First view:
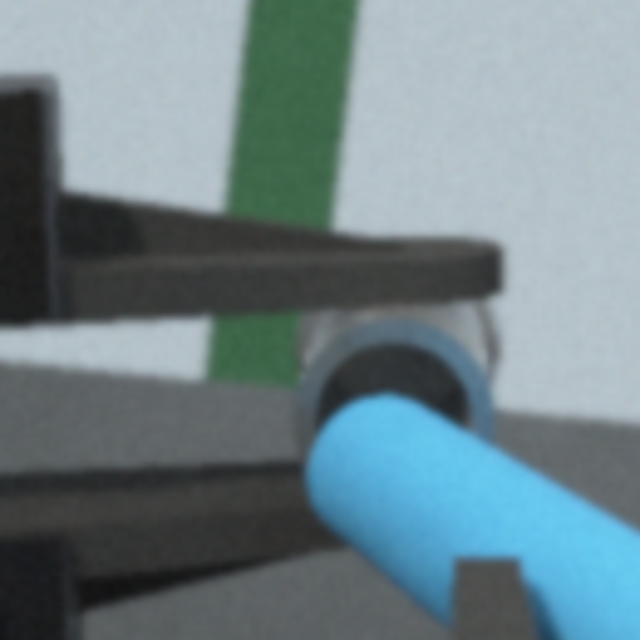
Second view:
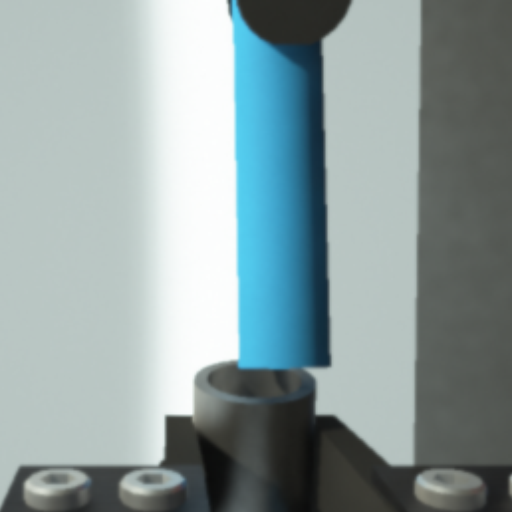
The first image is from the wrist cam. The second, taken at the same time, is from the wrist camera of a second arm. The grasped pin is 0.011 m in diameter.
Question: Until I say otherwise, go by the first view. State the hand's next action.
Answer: Swing the grasped pin's back end 19° left, pivoting on its tip. Shift the grasped pin 0.9 mm right and 3.5 mm up in the image. Then guide it straight in.
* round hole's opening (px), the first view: (393,418)
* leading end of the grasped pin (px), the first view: (381,471)
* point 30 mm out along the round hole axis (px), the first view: (386,528)
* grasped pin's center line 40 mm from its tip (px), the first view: (605,631)
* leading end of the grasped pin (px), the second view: (284,367)
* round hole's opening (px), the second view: (254,379)
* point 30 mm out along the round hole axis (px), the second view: (260,131)
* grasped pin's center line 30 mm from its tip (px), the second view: (278,122)
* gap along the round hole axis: 2.0 mm
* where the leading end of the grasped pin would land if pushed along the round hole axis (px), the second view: (283,382)
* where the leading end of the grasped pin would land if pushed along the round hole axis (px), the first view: (381,465)

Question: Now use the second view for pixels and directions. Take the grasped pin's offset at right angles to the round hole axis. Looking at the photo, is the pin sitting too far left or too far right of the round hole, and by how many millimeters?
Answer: Too far right, 3.5 mm

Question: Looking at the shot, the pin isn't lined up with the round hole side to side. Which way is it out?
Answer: Right
